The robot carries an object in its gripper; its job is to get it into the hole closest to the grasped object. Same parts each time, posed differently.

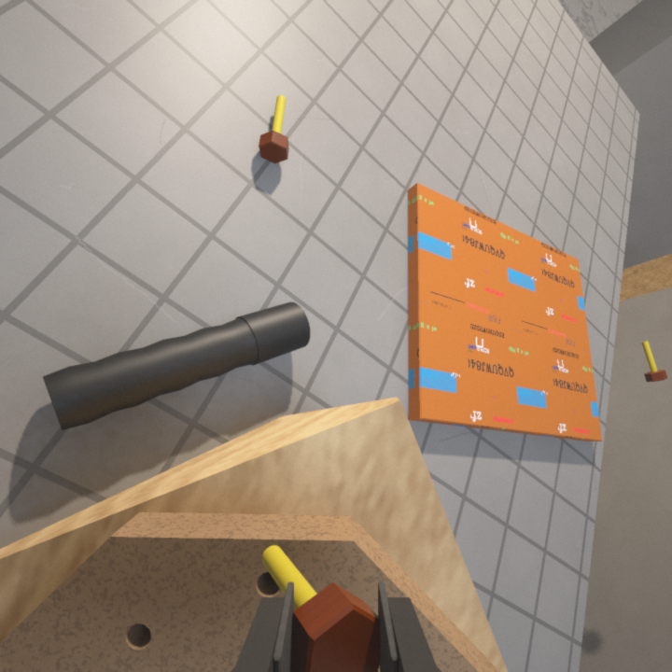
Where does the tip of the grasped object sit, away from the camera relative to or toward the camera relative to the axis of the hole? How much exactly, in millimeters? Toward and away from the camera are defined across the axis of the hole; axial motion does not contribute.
8 mm toward

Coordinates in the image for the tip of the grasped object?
(272, 556)

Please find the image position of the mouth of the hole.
(268, 584)

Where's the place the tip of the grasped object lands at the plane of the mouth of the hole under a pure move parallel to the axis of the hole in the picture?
(274, 548)

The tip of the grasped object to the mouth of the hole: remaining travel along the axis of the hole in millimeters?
3 mm

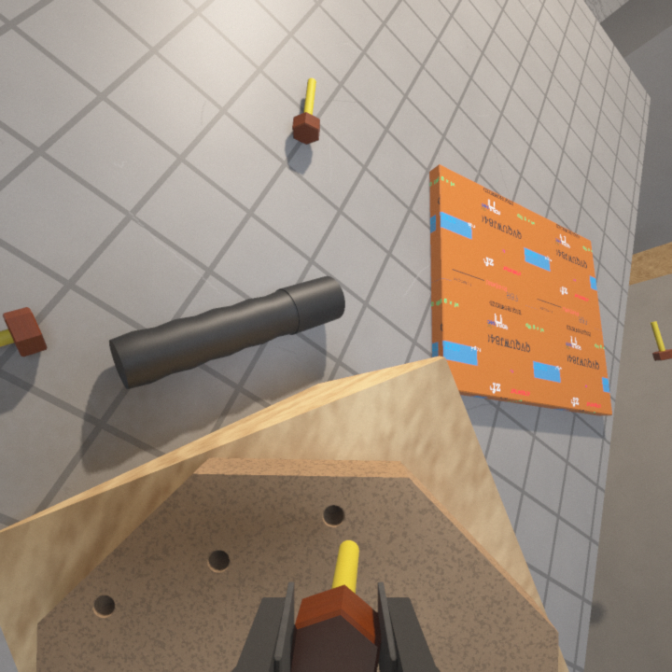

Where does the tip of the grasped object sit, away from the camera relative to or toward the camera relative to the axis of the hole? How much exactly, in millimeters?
2 mm away

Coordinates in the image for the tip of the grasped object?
(348, 550)

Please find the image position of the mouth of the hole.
(333, 515)

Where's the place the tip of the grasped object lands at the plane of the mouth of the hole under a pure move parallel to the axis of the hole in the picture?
(347, 525)

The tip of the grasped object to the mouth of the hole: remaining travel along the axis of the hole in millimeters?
12 mm

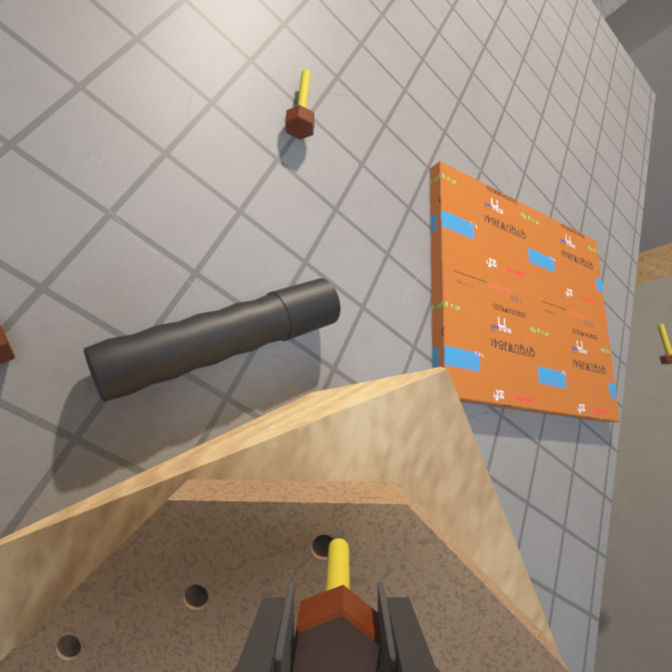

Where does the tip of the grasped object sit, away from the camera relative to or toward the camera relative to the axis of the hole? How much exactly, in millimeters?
1 mm toward

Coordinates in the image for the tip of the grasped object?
(338, 548)

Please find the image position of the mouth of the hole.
(323, 546)

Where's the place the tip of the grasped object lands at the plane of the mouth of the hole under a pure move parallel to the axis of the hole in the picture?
(338, 544)

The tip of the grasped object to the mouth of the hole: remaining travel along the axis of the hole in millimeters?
2 mm

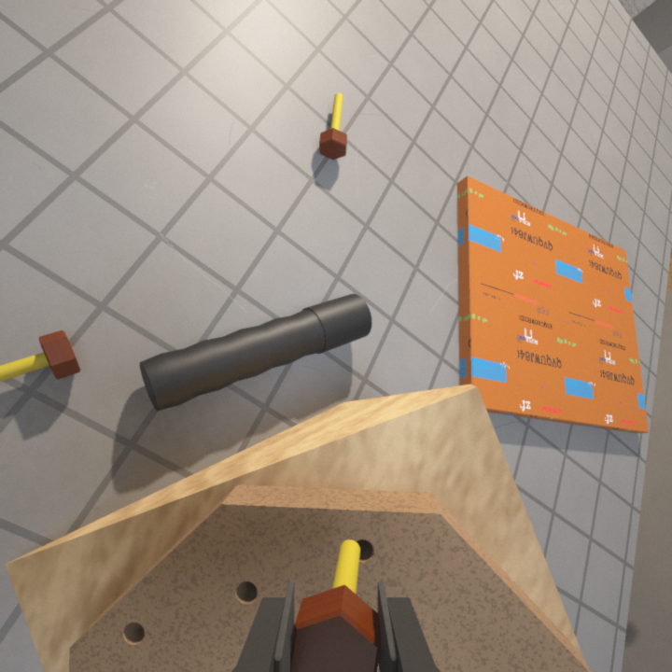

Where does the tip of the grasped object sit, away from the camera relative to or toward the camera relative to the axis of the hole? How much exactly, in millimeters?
5 mm toward

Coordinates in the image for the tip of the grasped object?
(350, 550)

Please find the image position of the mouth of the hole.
(362, 550)

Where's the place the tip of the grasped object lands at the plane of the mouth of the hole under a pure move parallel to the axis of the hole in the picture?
(350, 527)

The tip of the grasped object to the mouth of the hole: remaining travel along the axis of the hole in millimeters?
10 mm
